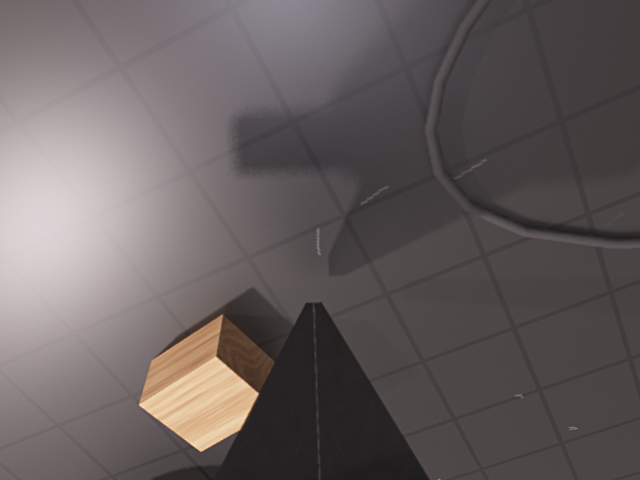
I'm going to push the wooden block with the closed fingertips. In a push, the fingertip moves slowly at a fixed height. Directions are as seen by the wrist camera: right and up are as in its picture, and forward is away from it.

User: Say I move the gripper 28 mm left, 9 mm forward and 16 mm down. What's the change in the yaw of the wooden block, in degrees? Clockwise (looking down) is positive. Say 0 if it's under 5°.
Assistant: -11
